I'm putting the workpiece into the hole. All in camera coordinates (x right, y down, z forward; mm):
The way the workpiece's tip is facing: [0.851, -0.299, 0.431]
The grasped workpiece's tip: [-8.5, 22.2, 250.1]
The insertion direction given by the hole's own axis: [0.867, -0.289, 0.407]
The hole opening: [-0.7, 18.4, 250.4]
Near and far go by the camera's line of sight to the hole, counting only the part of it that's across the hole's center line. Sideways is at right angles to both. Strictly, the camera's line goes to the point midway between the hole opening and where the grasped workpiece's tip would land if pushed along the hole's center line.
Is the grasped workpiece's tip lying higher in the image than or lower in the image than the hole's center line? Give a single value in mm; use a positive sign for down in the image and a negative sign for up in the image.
+1.0
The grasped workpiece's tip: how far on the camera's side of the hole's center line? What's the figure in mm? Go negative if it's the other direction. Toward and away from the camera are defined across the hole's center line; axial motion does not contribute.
-3.3
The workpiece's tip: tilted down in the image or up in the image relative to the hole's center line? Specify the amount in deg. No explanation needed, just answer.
up, 1°
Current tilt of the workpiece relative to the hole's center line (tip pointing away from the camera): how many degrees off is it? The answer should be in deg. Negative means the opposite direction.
+1
